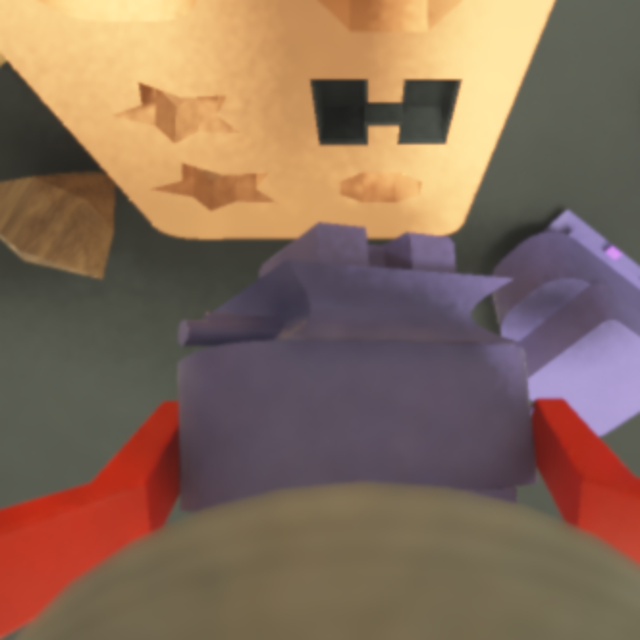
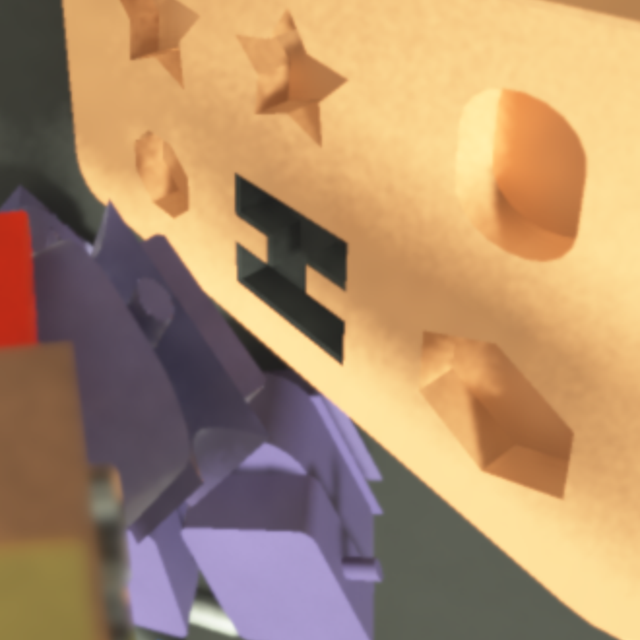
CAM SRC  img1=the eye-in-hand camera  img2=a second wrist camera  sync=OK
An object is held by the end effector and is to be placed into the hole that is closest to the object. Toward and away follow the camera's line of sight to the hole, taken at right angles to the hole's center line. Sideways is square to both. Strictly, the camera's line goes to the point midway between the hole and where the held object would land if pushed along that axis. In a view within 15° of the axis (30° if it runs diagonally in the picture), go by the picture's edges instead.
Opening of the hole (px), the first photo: (384, 115)
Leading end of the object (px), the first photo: (352, 250)
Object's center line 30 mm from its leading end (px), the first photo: (363, 424)
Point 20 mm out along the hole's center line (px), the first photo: (385, 214)
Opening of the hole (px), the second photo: (285, 264)
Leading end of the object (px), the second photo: (192, 332)
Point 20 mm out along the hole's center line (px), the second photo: (203, 306)
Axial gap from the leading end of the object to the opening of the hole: 2.95 cm
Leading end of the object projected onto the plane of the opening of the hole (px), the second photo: (323, 262)
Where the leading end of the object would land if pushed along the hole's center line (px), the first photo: (351, 92)

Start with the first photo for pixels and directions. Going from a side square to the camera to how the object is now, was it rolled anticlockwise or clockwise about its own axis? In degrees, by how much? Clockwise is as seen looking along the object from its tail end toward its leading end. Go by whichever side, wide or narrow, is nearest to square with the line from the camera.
Clockwise, 28°

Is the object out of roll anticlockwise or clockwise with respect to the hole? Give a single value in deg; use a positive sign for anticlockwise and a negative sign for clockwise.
-28

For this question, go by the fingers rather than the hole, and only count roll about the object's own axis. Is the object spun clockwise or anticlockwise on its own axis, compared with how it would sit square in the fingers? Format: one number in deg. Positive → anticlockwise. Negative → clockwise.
-28

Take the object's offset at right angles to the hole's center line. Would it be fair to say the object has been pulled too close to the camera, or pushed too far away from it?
pulled

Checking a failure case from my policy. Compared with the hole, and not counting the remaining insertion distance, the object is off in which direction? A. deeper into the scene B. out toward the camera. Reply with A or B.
B

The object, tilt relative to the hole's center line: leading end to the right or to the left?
Left

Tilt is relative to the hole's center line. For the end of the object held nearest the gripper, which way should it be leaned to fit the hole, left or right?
left

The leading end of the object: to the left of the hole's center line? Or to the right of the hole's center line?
Left

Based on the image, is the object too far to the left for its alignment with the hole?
Yes

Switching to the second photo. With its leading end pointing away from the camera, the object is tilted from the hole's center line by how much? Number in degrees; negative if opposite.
-3

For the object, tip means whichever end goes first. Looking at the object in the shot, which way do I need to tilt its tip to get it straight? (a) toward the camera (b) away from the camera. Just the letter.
b
